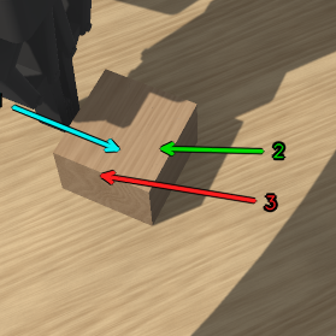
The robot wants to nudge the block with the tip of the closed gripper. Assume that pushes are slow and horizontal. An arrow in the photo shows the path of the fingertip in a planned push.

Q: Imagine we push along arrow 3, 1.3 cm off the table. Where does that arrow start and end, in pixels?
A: From (254, 200) to (103, 175)

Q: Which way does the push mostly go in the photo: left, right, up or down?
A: left

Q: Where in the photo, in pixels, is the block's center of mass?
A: (128, 146)

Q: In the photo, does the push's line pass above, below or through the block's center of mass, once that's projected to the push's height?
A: Below it

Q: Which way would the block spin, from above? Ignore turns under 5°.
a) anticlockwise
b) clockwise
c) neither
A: b
